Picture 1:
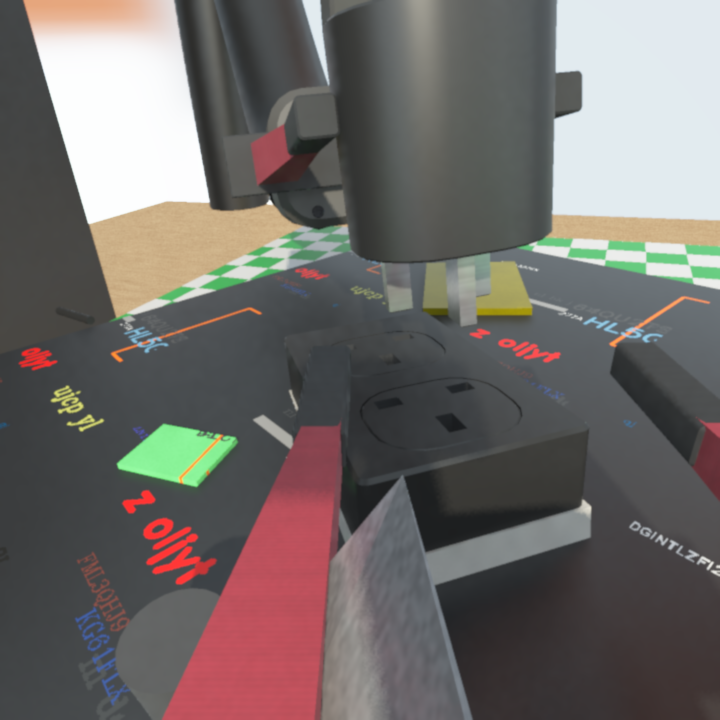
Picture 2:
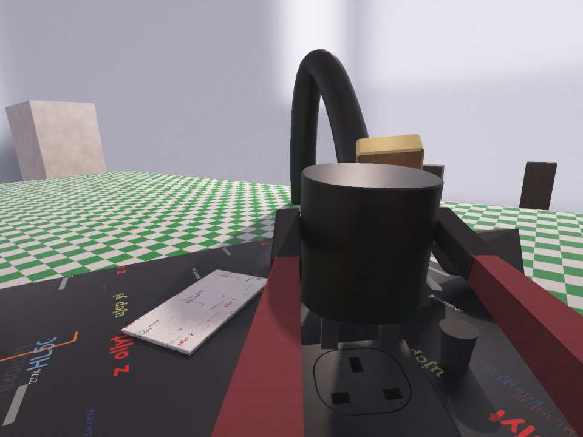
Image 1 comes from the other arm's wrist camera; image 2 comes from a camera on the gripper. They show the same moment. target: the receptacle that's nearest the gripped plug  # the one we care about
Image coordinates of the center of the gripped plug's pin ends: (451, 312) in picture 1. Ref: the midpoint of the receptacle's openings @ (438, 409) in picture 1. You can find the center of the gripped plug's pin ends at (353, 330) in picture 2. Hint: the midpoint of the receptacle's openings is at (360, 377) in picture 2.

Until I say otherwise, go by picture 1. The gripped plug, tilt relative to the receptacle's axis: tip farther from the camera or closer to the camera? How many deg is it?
1° farther
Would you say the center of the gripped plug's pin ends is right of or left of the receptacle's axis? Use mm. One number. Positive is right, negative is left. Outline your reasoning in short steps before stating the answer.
Tip at (451, 312), receptacle at (438, 409)
Gap along the axis ≈ 26.4 mm
Pushed straight in, it lands at (453, 405)
Its miss has a component of 14.5 px right
Scale that way ≈ 3.73 px/mm
Offset = 14.5 / 3.73 = 3.9 mm
=> 3.9
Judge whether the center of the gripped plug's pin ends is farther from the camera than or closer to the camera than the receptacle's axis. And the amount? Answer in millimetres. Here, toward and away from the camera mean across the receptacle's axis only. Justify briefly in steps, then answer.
Picture 1: tip at (451, 312), receptacle at (438, 409)
Picture 2: tip at (353, 330), receptacle at (360, 377)
Let g be the gap along the axis, d the offset away from picture 1's camera, and s the offset to the right in picture 1
s ≈ 3.9 mm
In picture 1 it looks 24.4 mm out along the axis: 0.88 g + 0.48 d - 0.01 s = 24.4
In picture 2 it looks 16.8 mm out along the axis: 0.7 g - 0.71 d + 0.07 s = 16.8
Solving: g = 26.3 mm, d = 2.7 mm
=> 2.7 mm farther
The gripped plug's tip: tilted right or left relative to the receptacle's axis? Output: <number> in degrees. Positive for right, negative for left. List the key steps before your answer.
Tip at (451, 312)
50 mm back along its center line: (438, 94)
If it were straight, that would be at (447, 93)
The difference has a component of 8.4 px left
At about 4.69 px/mm, that's 8.4 / 4.69 = 1.8 mm
Its tail end leans asin(1.8 / 50) = 2° that way, so its tip points right
=> 2
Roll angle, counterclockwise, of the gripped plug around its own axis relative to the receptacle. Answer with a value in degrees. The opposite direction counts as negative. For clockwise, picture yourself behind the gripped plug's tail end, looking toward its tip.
-5
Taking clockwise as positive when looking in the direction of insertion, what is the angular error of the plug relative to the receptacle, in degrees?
5°
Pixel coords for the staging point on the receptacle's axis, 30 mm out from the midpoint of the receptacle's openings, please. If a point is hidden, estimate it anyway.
(435, 302)
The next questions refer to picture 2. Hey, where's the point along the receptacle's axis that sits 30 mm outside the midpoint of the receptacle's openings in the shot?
(364, 321)
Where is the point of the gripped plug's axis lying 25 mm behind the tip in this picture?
(358, 277)
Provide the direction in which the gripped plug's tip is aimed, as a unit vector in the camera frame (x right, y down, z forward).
[-0.02, 0.94, 0.33]
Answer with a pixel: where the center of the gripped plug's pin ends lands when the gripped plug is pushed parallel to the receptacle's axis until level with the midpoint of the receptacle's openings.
(350, 379)
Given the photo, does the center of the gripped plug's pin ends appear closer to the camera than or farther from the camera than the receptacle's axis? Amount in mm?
2.1 mm closer
